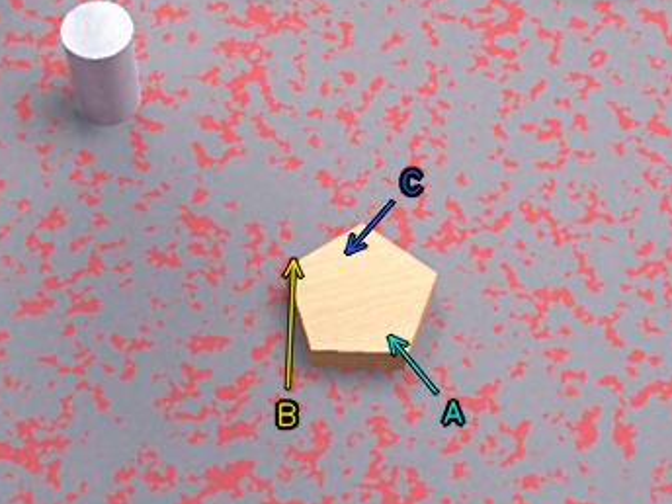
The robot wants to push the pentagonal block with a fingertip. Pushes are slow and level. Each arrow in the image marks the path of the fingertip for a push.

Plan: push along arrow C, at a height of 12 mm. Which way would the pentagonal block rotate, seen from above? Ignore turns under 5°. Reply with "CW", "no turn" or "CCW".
CCW
